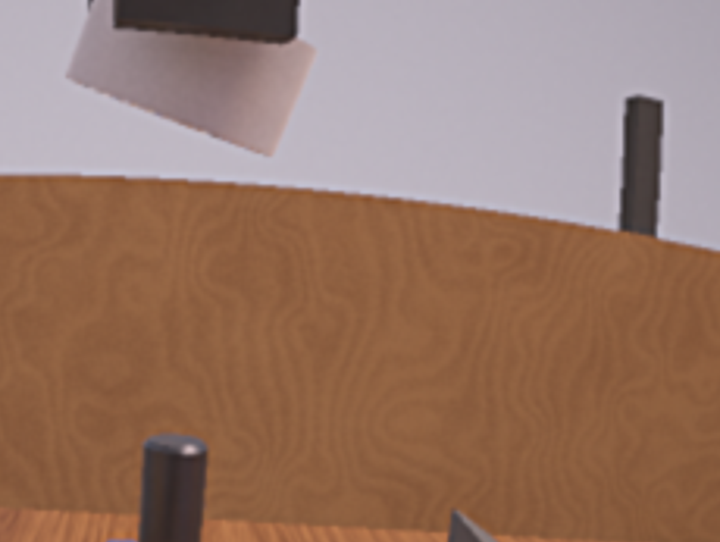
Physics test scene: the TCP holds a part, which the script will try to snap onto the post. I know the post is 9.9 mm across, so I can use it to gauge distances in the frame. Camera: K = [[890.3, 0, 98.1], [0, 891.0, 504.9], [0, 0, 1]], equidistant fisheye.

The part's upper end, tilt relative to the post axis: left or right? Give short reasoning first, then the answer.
Lower end at [169, 114]
10 mm back along its center line: [193, 54]
If it were straight, that would be at [172, 51]
The difference has a component of 21.3 px right
At about 6.62 px/mm, that's 21.3 / 6.62 = 3.2 mm
Its upper end leans asin(3.2 / 10) = 19° that way, so its lower end points left
Final answer: Right
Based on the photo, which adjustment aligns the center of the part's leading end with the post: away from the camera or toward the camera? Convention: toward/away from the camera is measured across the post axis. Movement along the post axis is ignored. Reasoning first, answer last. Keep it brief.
Lower end at [169, 114], post at [176, 440]
Gap along the axis ≈ 49.2 mm
Pushed straight on, it lands at [154, 427]
Its miss has a component of 11.5 px away from the camera
Scale that way ≈ 1.36 px/mm
Offset = 11.5 / 1.36 = 8.5 mm
Final answer: Toward
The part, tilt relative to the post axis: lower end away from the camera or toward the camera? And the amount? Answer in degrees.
Away, 11°
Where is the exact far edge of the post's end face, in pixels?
[176, 434]
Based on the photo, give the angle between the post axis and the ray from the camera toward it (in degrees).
78°
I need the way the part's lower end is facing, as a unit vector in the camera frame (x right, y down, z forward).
[-0.34, 0.82, 0.47]
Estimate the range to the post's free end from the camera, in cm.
13.3 cm
